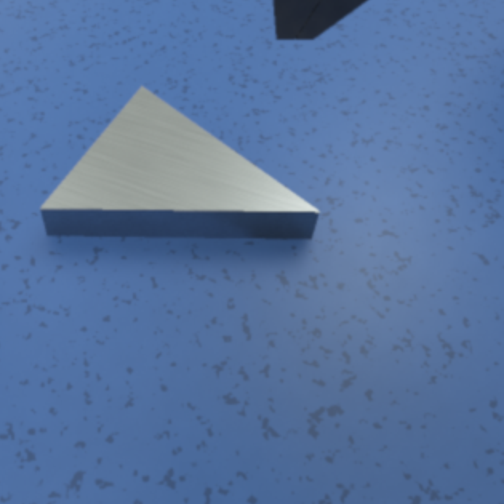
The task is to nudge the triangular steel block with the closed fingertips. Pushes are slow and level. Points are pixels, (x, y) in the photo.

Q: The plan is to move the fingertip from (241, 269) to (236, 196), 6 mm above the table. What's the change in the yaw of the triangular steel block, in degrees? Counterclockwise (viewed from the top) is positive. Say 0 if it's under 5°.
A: 18
